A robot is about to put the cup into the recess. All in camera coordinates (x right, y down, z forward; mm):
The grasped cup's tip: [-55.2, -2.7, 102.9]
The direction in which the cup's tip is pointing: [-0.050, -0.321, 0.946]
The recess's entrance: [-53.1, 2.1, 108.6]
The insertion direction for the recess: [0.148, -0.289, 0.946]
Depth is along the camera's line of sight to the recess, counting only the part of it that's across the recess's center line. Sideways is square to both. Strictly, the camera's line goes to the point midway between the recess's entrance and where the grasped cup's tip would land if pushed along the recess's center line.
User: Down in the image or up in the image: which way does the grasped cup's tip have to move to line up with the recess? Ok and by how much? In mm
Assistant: down, 6.3 mm

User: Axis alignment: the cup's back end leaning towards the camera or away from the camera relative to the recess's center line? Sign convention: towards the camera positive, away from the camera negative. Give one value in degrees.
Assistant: 10

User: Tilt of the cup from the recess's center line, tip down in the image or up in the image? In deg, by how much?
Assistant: up, 6°
